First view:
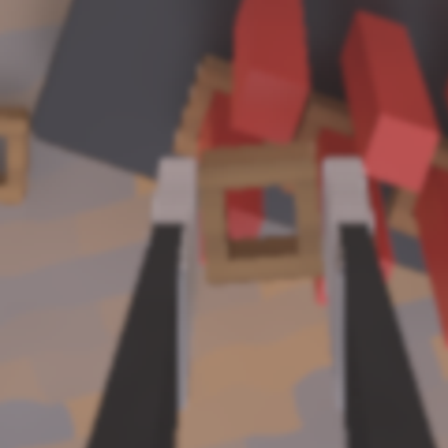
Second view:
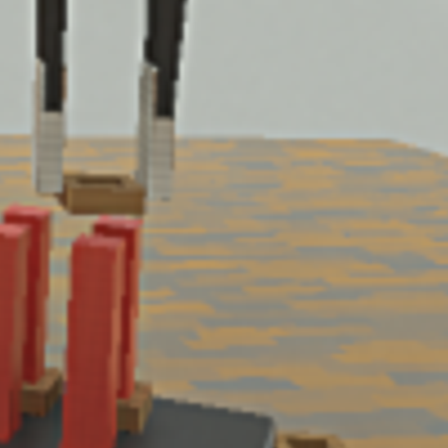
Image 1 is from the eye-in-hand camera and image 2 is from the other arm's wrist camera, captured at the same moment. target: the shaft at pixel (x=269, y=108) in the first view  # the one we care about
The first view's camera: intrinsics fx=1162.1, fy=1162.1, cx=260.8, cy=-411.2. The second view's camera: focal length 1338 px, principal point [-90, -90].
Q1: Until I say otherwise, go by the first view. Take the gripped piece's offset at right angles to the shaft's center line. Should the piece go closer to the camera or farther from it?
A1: Closer

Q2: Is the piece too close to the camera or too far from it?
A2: Too far

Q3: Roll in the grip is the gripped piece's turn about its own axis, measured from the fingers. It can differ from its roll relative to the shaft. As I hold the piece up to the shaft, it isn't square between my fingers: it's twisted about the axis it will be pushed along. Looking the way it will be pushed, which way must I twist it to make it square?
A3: Clockwise

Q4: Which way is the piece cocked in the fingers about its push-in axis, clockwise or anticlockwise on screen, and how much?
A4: anticlockwise, 4°

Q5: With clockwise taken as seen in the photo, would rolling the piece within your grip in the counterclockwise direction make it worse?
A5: Yes

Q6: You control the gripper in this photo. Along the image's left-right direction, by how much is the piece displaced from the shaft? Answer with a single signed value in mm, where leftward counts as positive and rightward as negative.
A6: +1.4 mm

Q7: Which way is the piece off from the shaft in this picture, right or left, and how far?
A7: Left, 1.4 mm

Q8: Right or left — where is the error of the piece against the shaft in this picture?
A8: Left

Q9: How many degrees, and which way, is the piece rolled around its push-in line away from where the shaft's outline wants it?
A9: 24° counterclockwise.
